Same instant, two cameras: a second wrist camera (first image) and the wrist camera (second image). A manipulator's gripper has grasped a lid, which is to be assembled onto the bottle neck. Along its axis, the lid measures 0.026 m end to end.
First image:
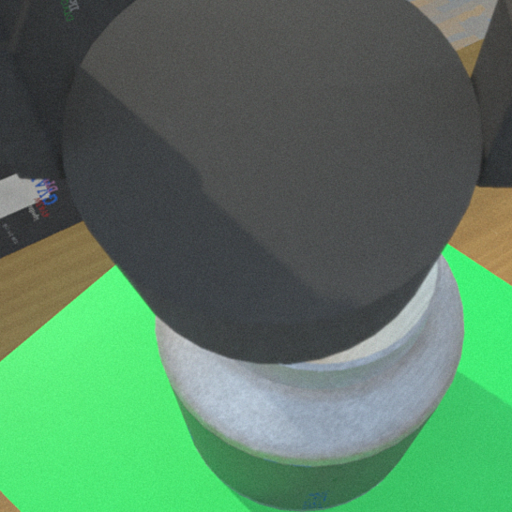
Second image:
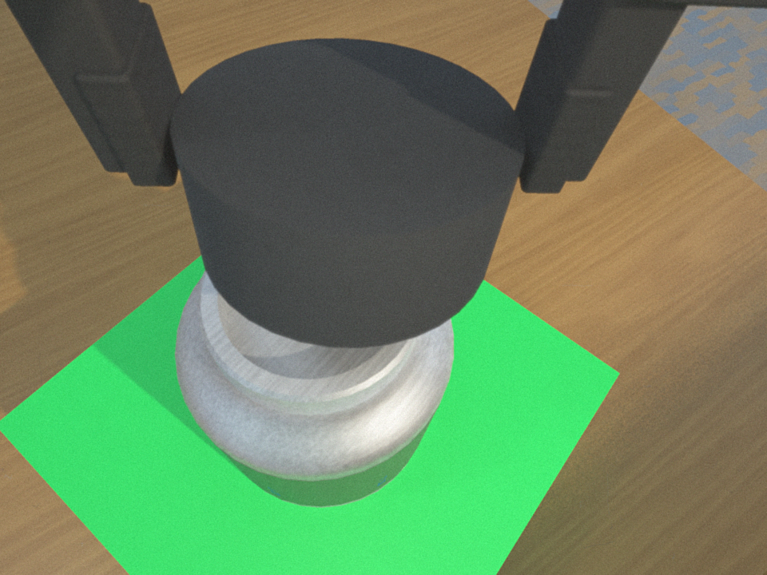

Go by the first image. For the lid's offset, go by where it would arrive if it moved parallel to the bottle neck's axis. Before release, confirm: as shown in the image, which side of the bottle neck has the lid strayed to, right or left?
Left
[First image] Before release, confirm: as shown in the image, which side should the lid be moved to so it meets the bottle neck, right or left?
Right
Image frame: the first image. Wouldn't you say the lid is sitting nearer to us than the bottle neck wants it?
Yes
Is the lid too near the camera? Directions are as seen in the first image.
Yes
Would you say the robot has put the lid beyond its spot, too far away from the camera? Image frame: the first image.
No
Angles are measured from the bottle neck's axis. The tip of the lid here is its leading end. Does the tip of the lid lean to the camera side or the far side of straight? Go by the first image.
It leans to the far side, by 12°.
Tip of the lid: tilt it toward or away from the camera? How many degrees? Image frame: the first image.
Toward, 12°
